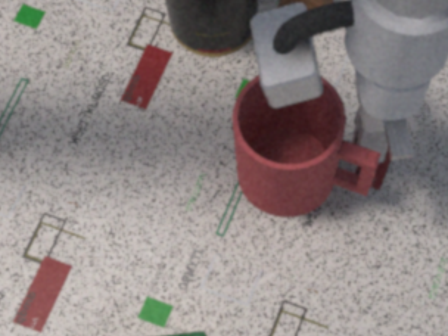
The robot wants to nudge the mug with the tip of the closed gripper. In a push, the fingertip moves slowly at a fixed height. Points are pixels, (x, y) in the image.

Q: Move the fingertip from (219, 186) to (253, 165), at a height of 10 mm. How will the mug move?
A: It slides, and turns clockwise by about 15° (seen from above).

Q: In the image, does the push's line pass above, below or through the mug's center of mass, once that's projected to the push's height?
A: Above it

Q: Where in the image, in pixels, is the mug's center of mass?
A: (295, 153)

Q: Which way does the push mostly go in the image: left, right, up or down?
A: right
